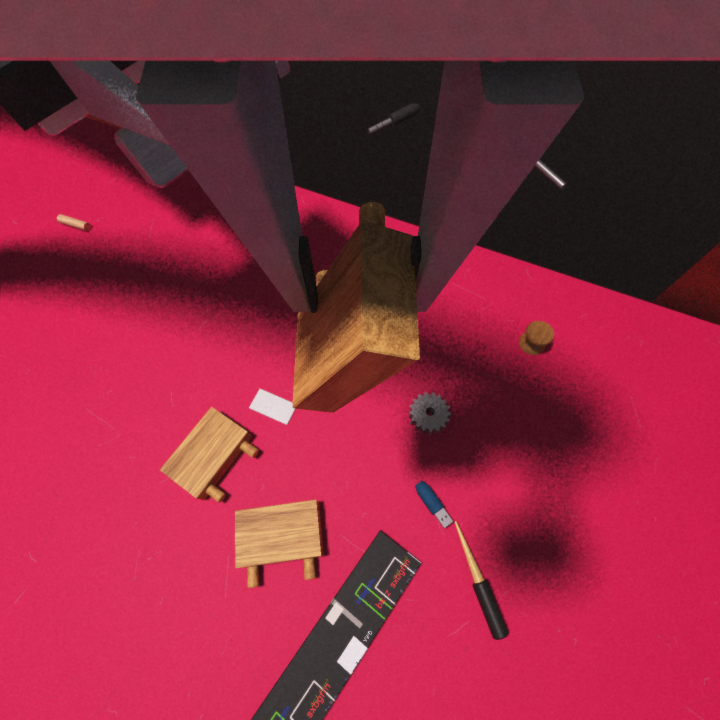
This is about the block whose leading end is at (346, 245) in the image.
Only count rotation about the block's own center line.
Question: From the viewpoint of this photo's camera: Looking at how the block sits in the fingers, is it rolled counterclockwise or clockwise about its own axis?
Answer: clockwise
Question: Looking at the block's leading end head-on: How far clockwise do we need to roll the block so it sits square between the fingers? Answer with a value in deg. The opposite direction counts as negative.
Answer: 24
